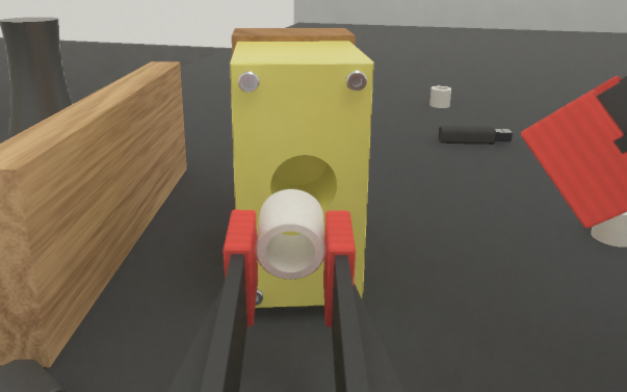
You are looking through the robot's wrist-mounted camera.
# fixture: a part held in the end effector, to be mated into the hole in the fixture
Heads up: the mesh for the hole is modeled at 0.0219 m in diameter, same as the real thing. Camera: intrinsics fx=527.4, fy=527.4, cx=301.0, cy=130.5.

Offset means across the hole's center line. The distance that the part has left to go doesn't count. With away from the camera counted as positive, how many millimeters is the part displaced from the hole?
-2.0 mm
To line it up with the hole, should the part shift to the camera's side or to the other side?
the other side
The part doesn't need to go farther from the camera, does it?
Yes, it does.
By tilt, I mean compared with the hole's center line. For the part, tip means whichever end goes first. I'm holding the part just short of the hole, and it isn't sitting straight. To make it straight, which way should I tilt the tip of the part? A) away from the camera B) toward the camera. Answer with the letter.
A
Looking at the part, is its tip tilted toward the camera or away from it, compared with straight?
toward
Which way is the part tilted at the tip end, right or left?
Right
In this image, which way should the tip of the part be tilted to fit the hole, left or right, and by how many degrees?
Left, 5 degrees
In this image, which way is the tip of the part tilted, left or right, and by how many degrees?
Right, 5 degrees
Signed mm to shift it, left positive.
-5.1 mm
